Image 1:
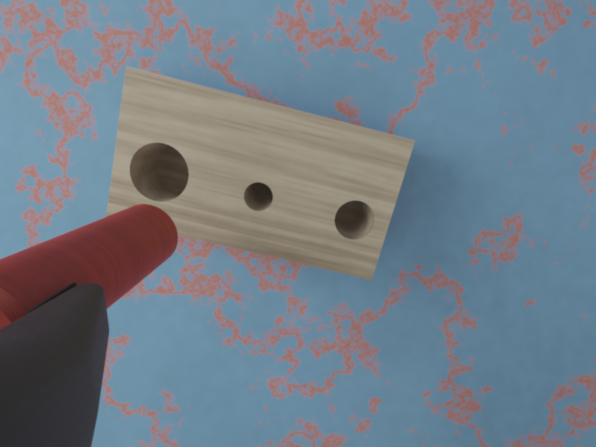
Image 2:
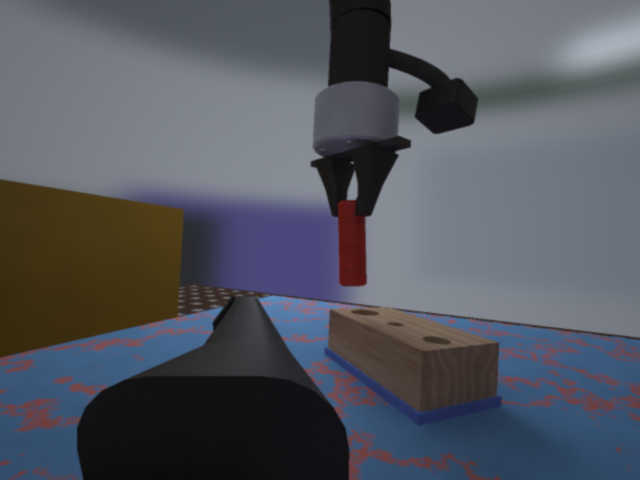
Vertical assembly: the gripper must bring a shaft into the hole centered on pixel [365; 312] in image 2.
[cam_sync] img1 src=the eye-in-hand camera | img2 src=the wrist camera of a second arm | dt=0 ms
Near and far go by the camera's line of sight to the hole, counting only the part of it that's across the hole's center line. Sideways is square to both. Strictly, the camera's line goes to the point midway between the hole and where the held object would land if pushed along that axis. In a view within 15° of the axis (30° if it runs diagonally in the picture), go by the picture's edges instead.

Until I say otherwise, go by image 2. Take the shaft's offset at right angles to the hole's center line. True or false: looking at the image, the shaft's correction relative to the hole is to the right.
True
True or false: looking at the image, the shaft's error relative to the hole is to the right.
False
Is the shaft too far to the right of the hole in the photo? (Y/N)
N
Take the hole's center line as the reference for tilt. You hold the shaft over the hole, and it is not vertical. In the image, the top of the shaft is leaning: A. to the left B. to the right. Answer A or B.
A
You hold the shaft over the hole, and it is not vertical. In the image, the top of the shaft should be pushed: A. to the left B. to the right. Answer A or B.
B
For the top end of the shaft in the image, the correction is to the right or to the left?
right
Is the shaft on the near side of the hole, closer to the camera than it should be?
Yes
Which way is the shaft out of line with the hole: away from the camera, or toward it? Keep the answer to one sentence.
It is out of line toward the camera.
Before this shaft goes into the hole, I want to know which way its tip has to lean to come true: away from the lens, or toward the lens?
Away from the lens
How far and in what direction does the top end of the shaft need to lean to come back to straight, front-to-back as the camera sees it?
2° toward the camera
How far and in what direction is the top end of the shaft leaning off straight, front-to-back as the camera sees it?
2° away from the camera
